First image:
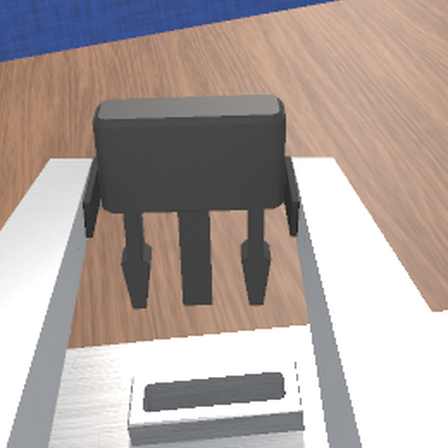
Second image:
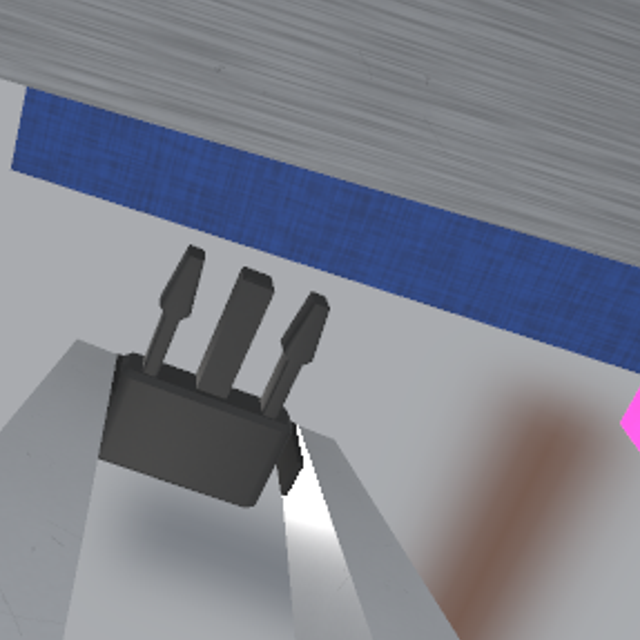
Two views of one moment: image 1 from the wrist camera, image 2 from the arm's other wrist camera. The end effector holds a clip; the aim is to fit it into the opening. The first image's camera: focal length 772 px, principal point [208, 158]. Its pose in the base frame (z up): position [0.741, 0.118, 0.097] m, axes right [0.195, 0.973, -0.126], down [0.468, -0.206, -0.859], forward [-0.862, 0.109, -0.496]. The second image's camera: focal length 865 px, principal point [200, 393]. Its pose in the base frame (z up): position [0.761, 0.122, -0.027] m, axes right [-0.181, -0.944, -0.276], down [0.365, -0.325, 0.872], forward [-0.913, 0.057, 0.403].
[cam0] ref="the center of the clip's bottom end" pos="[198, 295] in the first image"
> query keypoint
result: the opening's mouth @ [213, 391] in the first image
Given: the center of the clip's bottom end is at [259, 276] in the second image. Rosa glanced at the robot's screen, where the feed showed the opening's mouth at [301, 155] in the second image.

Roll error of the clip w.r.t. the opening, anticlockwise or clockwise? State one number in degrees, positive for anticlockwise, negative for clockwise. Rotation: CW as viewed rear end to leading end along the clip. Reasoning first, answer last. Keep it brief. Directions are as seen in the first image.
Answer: Across its leading end, its midline runs from [133, 297] to [262, 294]
Matched to the opening, that would run from [133, 297] to [262, 294]
So it's rolled about 0°
So: 0
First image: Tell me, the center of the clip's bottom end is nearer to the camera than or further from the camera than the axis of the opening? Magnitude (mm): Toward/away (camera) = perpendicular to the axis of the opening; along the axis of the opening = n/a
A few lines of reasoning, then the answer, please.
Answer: The first image: leading end at [198, 295], opening at [213, 391]
The second image: leading end at [259, 276], opening at [301, 155]
Let g be the gap along the axis, d the offset away from the first image's camera, and s the offset to the right in the first image
s ≈ 0.1 mm
In the first image it looks 16.5 mm out along the axis: 0.69 g + 0.72 d = 16.5
In the second image it looks 18.8 mm out along the axis: 0.99 g - 0.12 d = 18.8
Solving: g = 19.5 mm, d = 4.2 mm
So: Further, 4.2 mm
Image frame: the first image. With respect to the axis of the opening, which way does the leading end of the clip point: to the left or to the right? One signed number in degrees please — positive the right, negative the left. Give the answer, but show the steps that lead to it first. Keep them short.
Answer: Leading end at [198, 295]
30 mm back along its center line: [191, 147]
If it were straight, that would be at [172, 149]
The difference has a component of 18.2 px to the right
At about 6.31 px/mm, that's 18.2 / 6.31 = 2.9 mm
Its rear end leans asin(2.9 / 30) = 6° that way, so its leading end points to the left
So: -6
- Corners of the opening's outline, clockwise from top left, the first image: [144, 384], [283, 370], [286, 399], [142, 413]
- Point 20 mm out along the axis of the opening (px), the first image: [199, 309]
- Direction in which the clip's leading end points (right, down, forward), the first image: [0.03, 0.87, 0.49]
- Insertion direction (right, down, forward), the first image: [0.13, 0.86, 0.50]
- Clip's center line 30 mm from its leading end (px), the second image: [188, 437]
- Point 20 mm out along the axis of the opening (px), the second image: [257, 287]
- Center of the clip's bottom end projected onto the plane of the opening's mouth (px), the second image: [300, 150]
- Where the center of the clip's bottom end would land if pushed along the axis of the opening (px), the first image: [211, 374]
